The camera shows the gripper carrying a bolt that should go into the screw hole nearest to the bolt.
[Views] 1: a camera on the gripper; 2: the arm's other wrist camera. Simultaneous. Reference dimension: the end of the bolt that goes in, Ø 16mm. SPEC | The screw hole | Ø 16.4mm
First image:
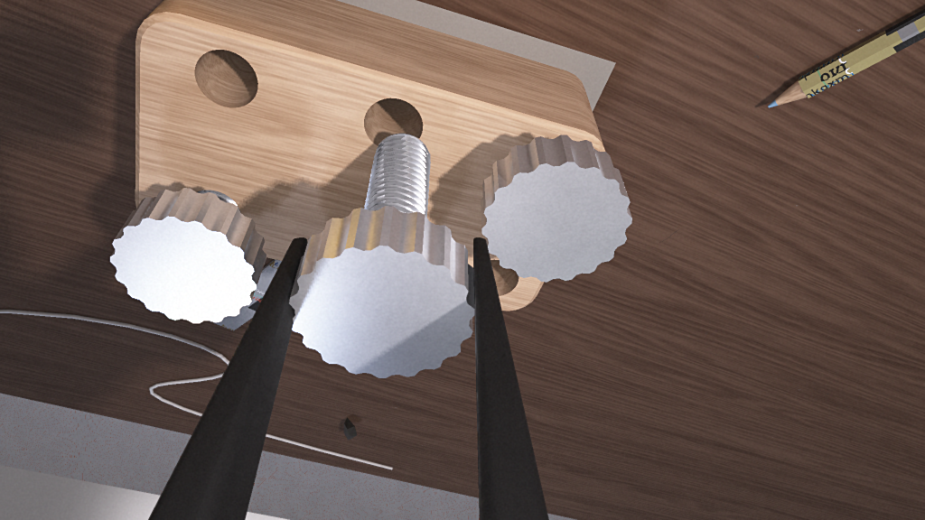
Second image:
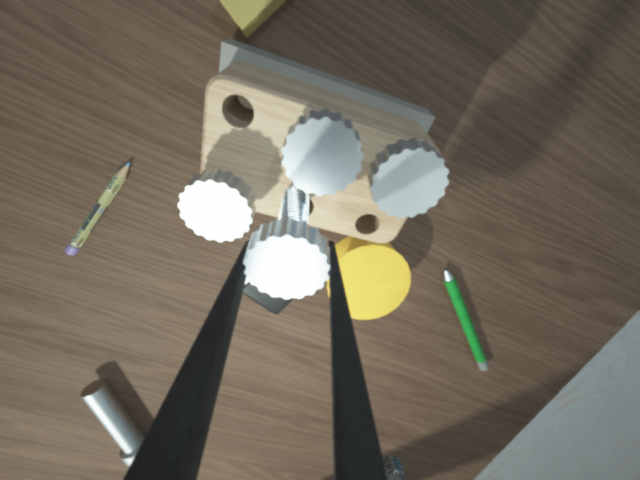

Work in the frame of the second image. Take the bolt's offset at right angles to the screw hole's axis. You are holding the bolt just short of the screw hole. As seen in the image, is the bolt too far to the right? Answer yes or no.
No
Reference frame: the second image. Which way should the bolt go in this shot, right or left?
It should go right.
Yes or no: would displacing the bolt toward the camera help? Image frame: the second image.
No
